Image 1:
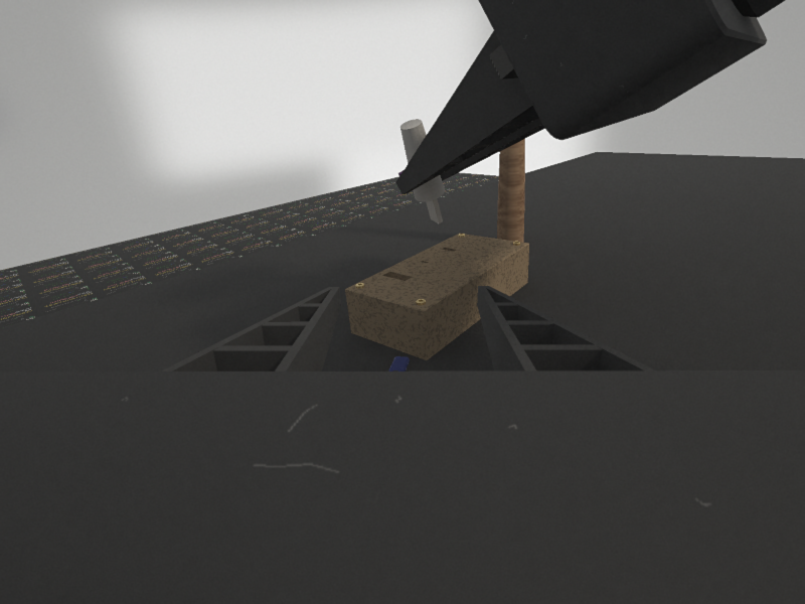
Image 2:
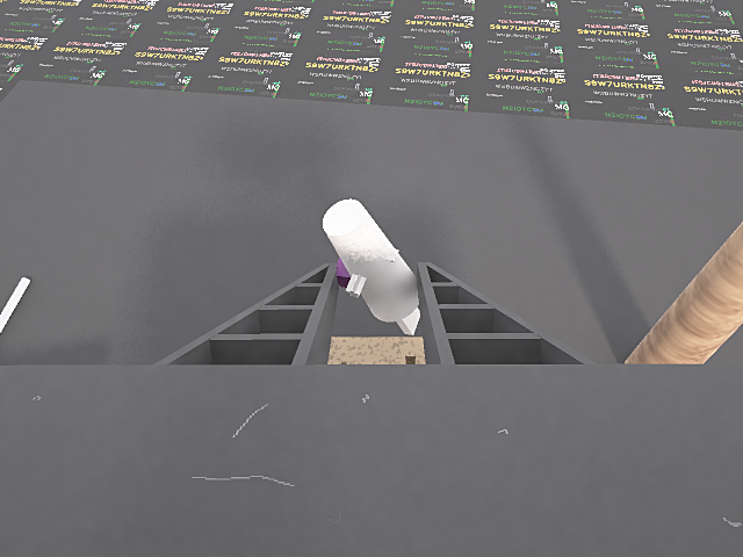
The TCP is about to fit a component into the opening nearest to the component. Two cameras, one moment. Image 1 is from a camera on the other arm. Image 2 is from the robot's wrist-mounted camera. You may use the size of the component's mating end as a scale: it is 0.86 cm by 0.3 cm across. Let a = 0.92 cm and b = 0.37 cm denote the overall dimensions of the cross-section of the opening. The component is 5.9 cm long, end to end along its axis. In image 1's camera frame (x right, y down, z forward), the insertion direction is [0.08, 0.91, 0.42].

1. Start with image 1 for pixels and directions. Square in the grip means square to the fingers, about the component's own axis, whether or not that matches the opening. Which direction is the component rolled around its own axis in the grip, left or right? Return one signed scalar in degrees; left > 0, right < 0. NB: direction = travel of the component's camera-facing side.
+21
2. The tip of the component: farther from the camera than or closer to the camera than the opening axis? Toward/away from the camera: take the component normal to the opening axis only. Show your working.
Image 1: lower end at (436, 220), opening at (448, 249)
Image 2: lower end at (413, 323), opening at (410, 368)
Let g be the gap along the axis, d the offset away from image 1's camera, and s the offset to the right in image 1
s ≈ -6.5 mm
In image 1 it looks 17.3 mm out along the axis: 0.95 g + 0.32 d = 17.3
In image 2 it looks -0.4 mm across the axis (right is positive): 0.75 d + 0.66 s = -0.4
Solving: g = 16.5 mm, d = 5.2 mm
Answer: farther
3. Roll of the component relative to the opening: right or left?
left
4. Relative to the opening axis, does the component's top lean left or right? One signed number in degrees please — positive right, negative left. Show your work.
Lower end at (436, 220)
50 mm back along its center line: (415, 140)
If it were straight, that would be at (432, 131)
The difference has a component of 16.8 px left
At about 1.87 px/mm, that's 16.8 / 1.87 = 9.0 mm
Its top leans asin(9.0 / 50) = 10° that way, so its lower end points right
Answer: -10
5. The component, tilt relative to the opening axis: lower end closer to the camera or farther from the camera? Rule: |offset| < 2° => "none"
farther
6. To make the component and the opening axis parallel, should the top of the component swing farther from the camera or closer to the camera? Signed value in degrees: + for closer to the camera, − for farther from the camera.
-17
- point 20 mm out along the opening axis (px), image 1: (447, 216)
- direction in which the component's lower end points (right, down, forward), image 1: [0.27, 0.72, 0.64]
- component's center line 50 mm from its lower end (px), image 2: (356, 237)
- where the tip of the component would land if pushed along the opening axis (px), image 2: (411, 347)
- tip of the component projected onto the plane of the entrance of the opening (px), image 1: (438, 247)
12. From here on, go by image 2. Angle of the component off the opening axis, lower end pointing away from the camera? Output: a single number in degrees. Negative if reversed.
+4
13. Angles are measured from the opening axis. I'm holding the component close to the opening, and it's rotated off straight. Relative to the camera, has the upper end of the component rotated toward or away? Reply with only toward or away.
toward
